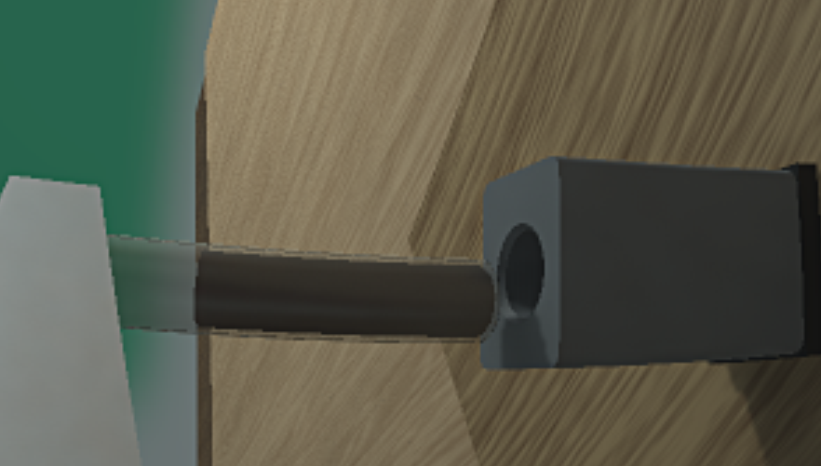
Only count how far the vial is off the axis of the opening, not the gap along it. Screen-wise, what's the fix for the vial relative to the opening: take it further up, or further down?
Take it further up on the screen.
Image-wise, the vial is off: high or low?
Low
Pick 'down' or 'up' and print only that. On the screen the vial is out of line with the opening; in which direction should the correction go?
up
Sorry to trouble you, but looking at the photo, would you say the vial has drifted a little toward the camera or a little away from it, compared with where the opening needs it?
away
